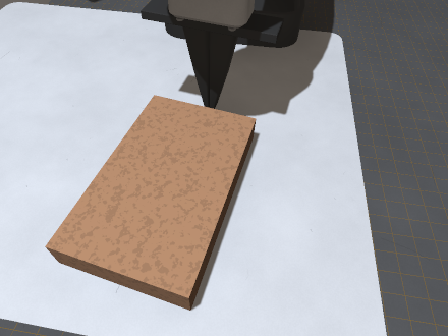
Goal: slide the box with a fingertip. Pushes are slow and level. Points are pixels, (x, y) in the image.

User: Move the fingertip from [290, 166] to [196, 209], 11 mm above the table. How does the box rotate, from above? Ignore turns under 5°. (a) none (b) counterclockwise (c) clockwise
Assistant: c
